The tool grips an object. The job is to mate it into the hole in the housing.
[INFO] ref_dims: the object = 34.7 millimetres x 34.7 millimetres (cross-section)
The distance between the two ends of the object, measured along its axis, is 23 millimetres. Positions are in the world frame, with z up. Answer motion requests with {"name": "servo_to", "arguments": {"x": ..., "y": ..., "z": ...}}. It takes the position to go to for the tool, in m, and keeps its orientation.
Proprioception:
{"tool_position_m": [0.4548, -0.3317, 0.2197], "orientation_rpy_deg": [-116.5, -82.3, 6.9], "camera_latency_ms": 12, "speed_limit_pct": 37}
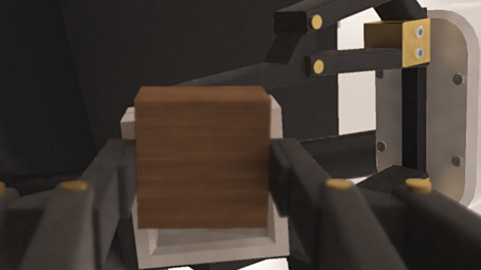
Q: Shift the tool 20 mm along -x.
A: {"name": "servo_to", "arguments": {"x": 0.4348, "y": -0.3317, "z": 0.2197}}
